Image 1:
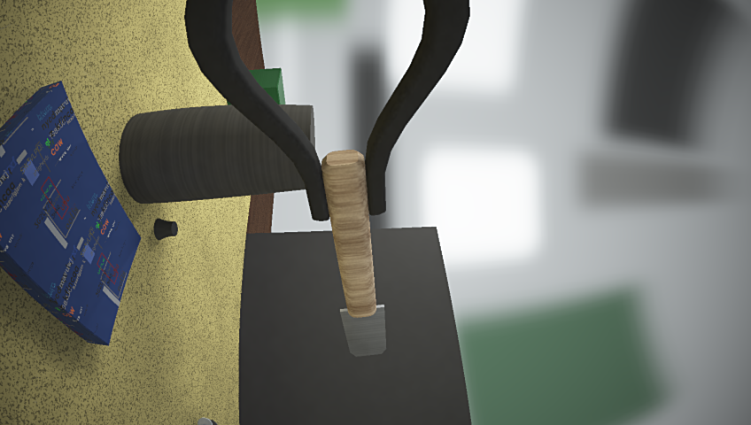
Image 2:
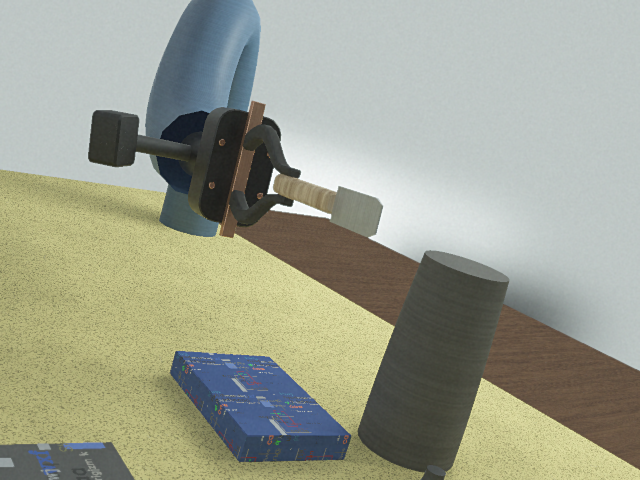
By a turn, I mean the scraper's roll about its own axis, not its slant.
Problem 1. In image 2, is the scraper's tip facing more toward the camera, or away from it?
Toward
